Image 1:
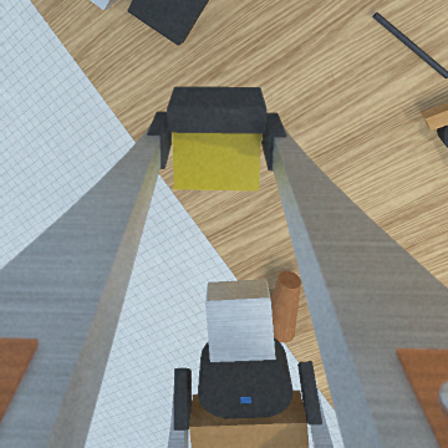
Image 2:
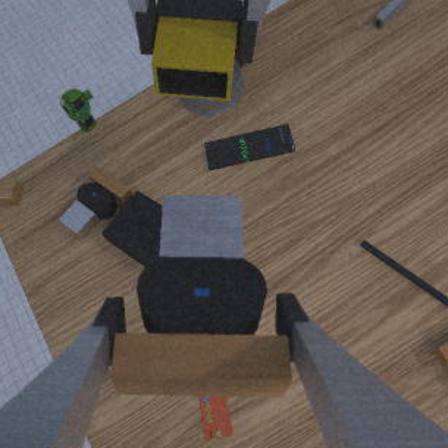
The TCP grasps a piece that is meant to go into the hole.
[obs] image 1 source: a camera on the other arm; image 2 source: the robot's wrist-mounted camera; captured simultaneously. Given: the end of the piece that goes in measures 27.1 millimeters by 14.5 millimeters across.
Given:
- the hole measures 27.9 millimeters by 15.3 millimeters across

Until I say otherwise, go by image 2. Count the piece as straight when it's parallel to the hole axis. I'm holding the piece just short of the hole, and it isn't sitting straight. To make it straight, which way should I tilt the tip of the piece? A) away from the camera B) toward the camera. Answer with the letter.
B
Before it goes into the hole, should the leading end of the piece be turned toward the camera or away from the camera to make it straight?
toward
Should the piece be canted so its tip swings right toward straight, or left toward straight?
Right
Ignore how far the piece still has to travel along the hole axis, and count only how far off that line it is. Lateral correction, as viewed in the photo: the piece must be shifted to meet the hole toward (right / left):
Left
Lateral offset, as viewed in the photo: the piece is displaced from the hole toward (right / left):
Right
